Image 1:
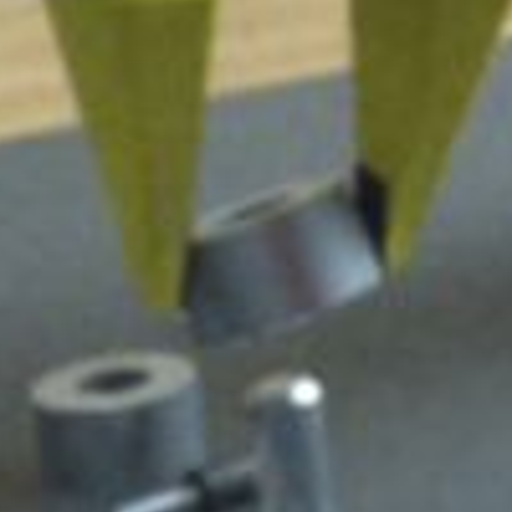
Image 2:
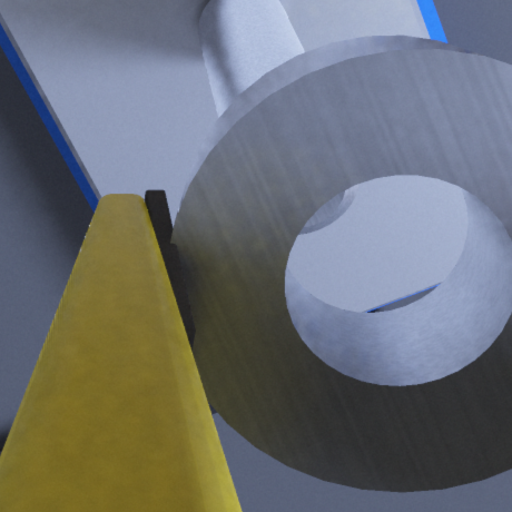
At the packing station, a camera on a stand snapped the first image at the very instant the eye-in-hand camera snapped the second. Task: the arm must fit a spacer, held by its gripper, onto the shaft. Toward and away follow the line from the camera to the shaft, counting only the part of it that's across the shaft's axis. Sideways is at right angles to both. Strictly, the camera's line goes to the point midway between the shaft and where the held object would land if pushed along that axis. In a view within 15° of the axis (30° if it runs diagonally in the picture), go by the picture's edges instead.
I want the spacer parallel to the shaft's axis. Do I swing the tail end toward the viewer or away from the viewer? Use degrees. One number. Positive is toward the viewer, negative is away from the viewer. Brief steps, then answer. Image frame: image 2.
Leading end at (371, 227)
10 mm back along its center line: (385, 255)
If it were straight, that would be at (399, 288)
The difference has a component of 32.1 px toward the viewer
At about 10.98 px/mm, that's 32.1 / 10.98 = 2.9 mm
Its tail end leans asin(2.9 / 10) = 17° that way, so its leading end points away from the viewer
Answer: -17
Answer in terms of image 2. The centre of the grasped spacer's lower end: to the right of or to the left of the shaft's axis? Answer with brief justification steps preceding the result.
Leading end at (371, 227), shaft at (301, 190)
Gap along the axis ≈ 11.0 mm
Pushed straight on, it lands at (345, 171)
Its miss has a component of 48.2 px to the right
Scale that way ≈ 11.23 px/mm
Offset = 48.2 / 11.23 = 4.3 mm
Answer: right
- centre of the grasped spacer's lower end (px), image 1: (288, 311)
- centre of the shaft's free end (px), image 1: (281, 384)
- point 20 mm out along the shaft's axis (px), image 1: (267, 268)
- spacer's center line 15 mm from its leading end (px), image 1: (255, 227)
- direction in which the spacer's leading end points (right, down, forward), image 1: [0.33, 0.94, 0.12]
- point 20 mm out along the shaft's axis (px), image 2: (341, 301)
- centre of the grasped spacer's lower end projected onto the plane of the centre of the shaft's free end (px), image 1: (296, 375)
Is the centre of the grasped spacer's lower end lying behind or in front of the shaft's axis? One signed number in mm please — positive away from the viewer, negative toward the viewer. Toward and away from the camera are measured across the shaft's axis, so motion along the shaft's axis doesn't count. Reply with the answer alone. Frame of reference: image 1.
3.5
